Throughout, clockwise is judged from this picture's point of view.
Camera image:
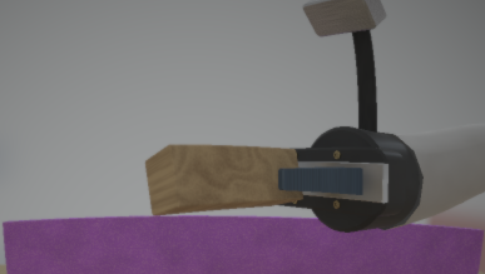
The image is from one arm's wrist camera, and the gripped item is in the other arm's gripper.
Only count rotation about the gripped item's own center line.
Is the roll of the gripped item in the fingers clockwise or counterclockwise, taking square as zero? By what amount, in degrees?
Counterclockwise, 13 degrees

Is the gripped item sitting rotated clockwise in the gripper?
No

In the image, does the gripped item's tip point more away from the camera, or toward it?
Toward
